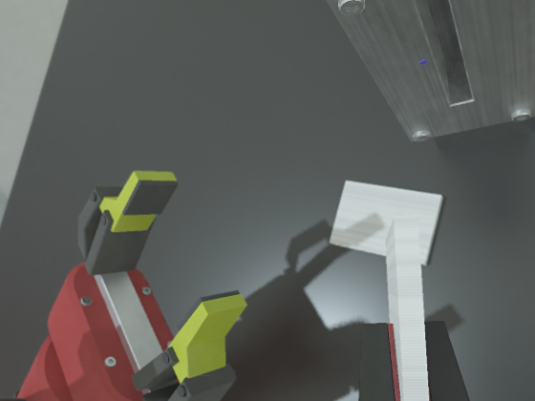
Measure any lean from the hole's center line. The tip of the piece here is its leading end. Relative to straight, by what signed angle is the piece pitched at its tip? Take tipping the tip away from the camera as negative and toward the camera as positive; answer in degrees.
+7.3°
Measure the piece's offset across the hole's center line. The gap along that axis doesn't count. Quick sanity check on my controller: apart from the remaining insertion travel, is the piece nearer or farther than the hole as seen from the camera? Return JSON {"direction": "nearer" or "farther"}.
{"direction": "farther"}
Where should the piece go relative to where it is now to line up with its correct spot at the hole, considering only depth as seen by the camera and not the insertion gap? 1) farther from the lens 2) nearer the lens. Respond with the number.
2
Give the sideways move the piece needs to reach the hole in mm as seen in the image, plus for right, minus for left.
+19 mm
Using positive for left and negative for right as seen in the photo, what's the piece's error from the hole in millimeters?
+19 mm
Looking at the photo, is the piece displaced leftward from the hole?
Yes
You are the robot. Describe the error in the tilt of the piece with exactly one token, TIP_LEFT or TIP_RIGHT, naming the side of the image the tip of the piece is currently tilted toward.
TIP_RIGHT
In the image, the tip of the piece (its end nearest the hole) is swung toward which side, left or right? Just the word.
right
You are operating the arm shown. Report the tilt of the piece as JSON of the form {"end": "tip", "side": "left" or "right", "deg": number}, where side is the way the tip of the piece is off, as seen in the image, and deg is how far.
{"end": "tip", "side": "right", "deg": 1.8}
